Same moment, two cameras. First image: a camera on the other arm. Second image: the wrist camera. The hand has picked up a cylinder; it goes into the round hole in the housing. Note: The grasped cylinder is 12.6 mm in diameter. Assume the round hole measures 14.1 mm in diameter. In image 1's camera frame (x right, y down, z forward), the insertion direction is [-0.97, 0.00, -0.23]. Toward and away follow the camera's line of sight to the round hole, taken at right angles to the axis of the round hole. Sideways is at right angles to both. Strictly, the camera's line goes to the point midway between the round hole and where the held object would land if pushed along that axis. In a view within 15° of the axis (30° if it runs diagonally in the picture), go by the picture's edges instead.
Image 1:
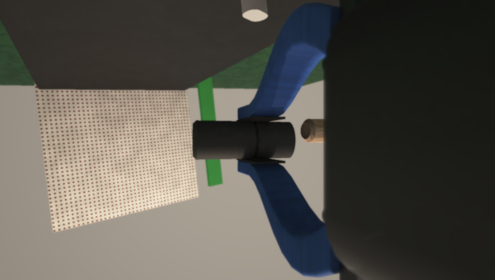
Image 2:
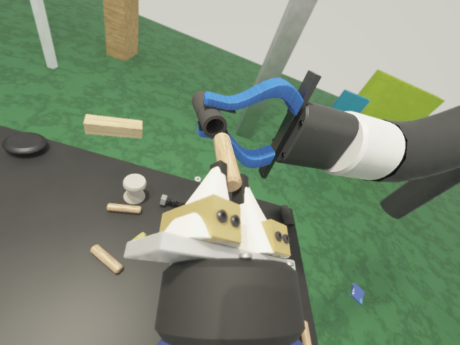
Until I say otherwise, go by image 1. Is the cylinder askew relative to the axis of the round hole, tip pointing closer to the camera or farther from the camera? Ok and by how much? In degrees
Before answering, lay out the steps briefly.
Tip at (305, 130)
10 mm back along its center line: (320, 130)
If it were straight, that would be at (322, 130)
The difference has a component of 1.6 px farther from the camera
At about 0.95 px/mm, that's 1.6 / 0.95 = 1.7 mm
Its back end leans asin(1.7 / 10) = 10° that way, so its tip points closer to the camera
So: closer, 10 degrees
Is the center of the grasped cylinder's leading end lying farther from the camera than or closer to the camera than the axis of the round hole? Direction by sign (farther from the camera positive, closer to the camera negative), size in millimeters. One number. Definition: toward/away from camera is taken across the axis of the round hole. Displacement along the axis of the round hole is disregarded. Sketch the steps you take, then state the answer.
Image 1: tip at (305, 130), round hole at (288, 140)
Image 2: tip at (221, 138), round hole at (215, 127)
Let g be the gap along the axis, d the offset away from image 1's camera, and s the offset downward in image 1
s ≈ -5.0 mm
In image 1 it looks 9.0 mm out along the axis: 0.92 g - 0.38 d - 0.01 s = 9.0
In image 2 it looks 0.3 mm across the axis (right is positive): -0.79 d + 0.61 s = 0.3
Solving: g = 8.0 mm, d = -4.2 mm
So: -4.2
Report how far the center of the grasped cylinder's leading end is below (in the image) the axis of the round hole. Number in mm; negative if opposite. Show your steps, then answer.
Tip at (305, 130), round hole at (288, 140)
Gap along the axis ≈ 8.0 mm
Pushed straight in, it lands at (291, 130)
Its miss has a component of 9.5 px up in the image
Scale that way ≈ 1.89 px/mm
Offset = 9.5 / 1.89 = 5.0 mm
So: -5.0
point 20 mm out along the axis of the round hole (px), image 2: (222, 141)
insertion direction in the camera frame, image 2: [-0.30, -0.66, 0.69]
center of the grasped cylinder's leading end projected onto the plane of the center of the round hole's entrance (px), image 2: (218, 133)
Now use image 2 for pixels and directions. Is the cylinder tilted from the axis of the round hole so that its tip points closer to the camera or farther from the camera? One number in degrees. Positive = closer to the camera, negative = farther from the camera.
-5
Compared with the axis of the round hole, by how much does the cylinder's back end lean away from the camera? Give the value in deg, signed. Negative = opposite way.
-5
